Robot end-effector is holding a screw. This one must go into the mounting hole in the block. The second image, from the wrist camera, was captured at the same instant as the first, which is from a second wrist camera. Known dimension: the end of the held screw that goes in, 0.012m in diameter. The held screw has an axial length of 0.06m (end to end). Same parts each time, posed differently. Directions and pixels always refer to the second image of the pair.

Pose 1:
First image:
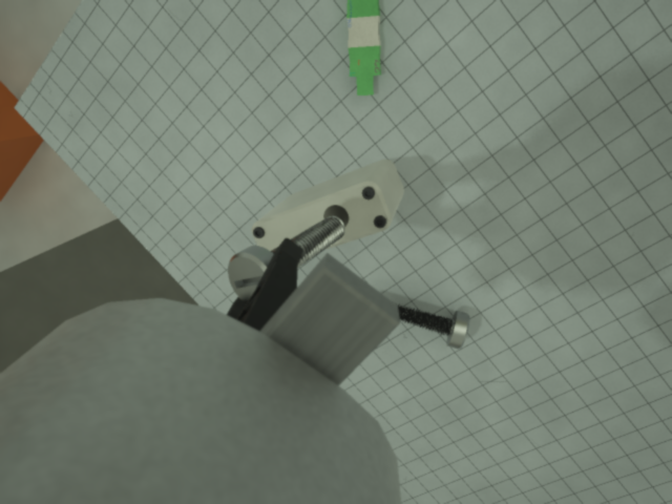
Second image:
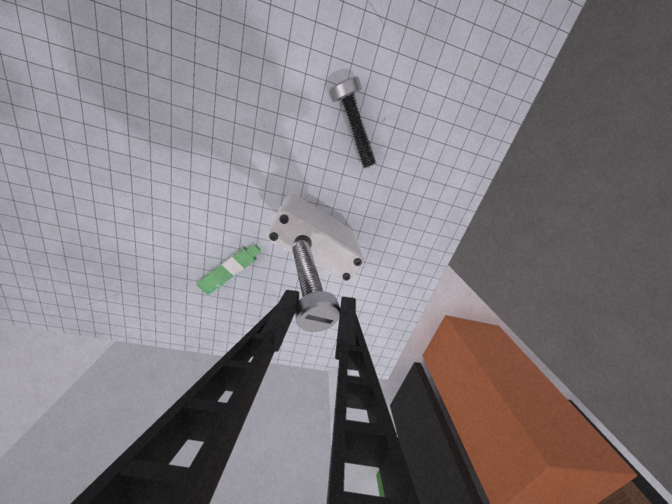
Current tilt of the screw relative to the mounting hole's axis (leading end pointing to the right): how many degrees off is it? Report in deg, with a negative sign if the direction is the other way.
-14
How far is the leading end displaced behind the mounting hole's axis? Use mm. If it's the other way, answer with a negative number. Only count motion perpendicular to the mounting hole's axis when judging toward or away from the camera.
-2.3
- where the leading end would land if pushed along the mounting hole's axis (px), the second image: (301, 240)
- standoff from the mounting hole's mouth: 11.9 mm

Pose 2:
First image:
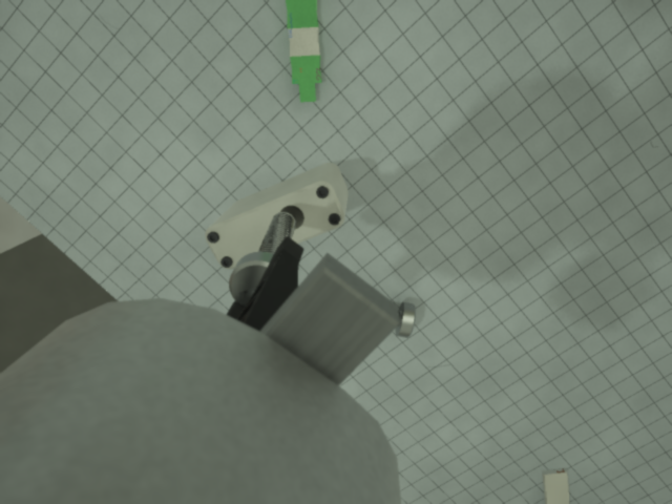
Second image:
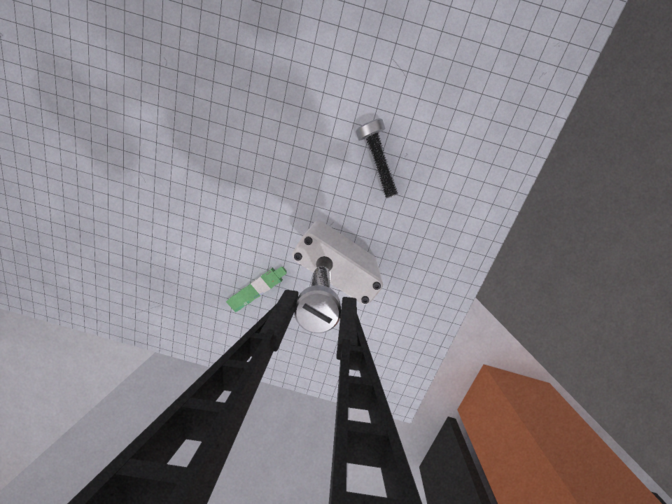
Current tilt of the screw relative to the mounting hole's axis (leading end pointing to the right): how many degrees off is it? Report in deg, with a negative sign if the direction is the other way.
-4
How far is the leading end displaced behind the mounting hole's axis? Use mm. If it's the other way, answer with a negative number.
2.1
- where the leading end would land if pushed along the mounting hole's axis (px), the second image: (324, 266)
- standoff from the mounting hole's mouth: 13.6 mm

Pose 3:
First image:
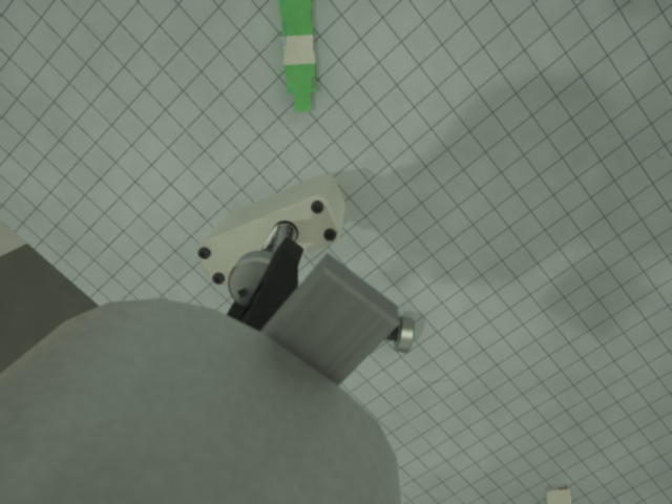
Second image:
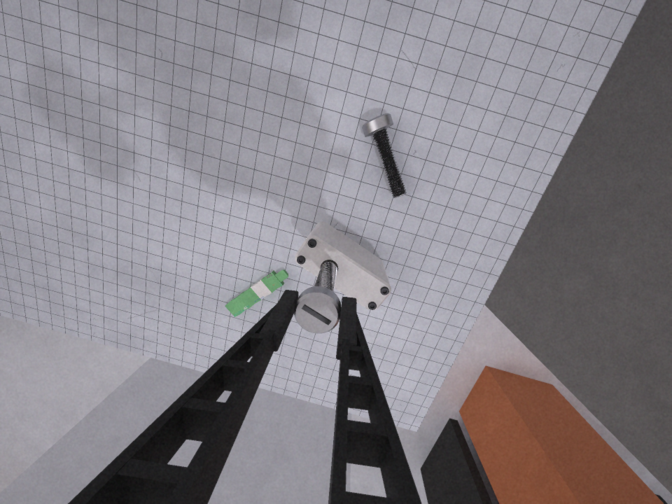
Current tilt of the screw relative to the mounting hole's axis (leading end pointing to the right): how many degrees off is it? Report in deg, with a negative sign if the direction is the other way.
0
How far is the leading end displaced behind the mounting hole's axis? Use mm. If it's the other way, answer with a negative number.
0.0
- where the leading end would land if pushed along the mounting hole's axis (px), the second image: (329, 268)
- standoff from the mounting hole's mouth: 2.1 mm
